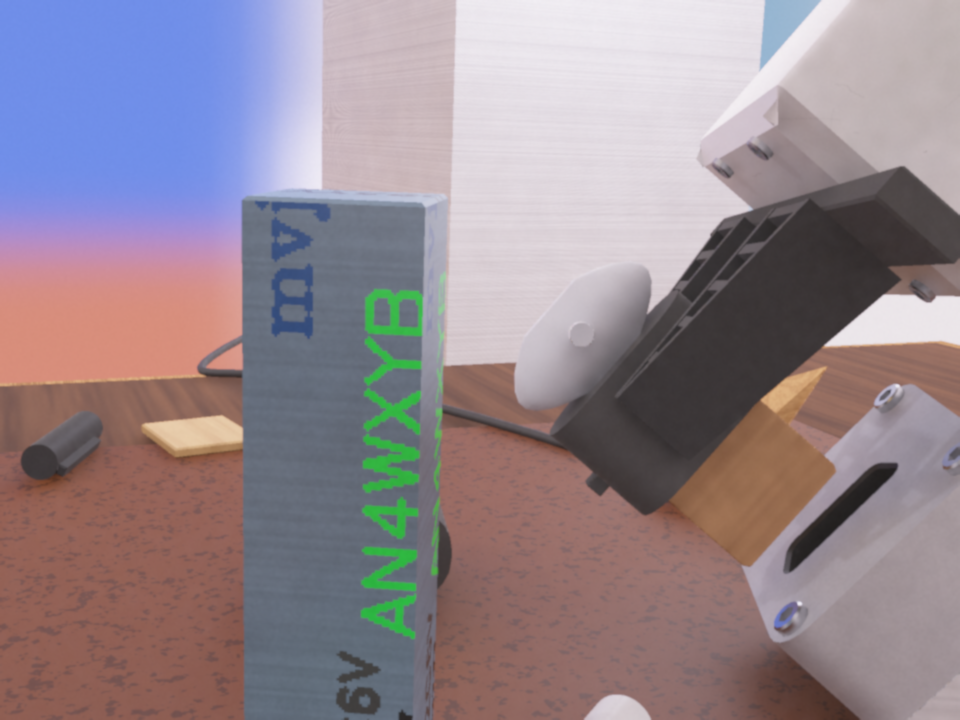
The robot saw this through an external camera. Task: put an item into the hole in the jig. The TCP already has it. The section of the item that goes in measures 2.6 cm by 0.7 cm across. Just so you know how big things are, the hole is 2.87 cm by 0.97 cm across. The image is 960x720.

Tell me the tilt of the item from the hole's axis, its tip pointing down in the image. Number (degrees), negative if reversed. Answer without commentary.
-1

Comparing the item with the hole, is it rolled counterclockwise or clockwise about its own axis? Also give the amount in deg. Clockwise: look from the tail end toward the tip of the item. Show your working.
Across its tip, its midline runs from (747, 562) to (831, 469)
Matched to the hole, that would run from (746, 559) to (833, 471)
So it's rolled about 8° counterclockwise
So: 8° counterclockwise

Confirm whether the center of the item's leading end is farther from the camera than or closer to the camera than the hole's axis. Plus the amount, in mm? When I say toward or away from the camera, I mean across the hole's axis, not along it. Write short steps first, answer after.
Tip at (789, 516), hole at (836, 514)
Gap along the axis ≈ 7.1 mm
Pushed straight in, it lands at (815, 540)
Its miss has a component of 3.5 px closer to the camera
Scale that way ≈ 1.99 px/mm
Offset = 3.5 / 1.99 = 1.8 mm
So: 1.8 mm closer

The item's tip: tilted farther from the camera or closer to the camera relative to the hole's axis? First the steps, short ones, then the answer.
If it were straight, the item would be seen about 70° from end-on
It's seen about 72° from end-on
Its tail end leans 72 - 70 = 2° farther from the camera, so its tip points closer to the camera
So: Closer

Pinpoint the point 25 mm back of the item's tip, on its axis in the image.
(692, 431)

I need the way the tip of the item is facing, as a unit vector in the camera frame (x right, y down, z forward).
[0.76, 0.65, 0.03]

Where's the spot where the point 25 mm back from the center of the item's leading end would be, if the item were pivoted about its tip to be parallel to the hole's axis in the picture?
(694, 430)

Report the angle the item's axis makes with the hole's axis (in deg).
2
